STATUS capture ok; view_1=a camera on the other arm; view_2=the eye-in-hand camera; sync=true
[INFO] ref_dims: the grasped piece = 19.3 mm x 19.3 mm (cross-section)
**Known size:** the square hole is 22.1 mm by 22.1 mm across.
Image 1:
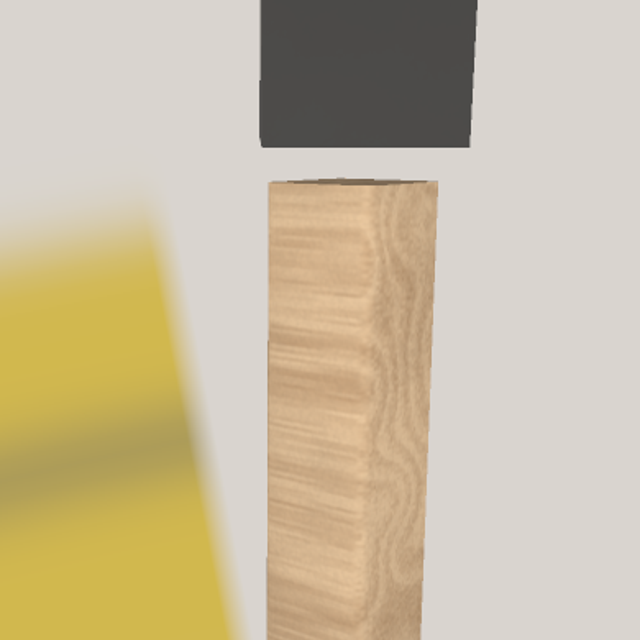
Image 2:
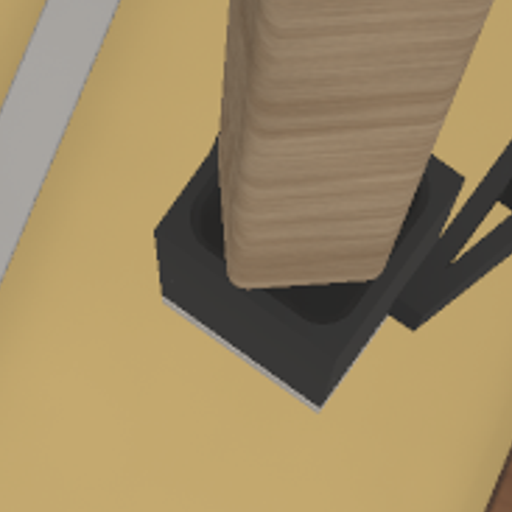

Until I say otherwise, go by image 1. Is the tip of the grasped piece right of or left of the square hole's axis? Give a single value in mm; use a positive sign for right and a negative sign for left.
0
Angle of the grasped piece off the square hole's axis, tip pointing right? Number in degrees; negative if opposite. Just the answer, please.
0
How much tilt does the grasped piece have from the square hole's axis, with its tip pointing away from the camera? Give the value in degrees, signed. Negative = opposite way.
+2
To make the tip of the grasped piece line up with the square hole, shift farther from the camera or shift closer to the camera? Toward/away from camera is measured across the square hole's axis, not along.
closer
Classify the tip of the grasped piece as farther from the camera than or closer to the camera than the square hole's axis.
farther
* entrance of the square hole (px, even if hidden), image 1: (356, 142)
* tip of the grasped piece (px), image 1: (353, 181)
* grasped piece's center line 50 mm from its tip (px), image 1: (346, 503)
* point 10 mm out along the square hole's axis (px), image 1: (354, 212)
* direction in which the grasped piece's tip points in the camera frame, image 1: [0.00, -0.97, -0.24]
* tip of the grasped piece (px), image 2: (301, 205)
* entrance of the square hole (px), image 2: (309, 204)
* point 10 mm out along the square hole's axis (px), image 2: (313, 182)
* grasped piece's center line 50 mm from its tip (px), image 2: (336, 53)
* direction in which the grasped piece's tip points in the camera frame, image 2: [-0.02, 0.02, 1.00]
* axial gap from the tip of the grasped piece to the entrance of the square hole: 6 mm
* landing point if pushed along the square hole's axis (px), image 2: (299, 217)
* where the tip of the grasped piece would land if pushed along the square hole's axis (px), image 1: (354, 141)
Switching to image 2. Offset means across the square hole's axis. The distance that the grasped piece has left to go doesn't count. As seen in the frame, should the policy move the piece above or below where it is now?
Above
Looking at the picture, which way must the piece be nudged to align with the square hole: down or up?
Up
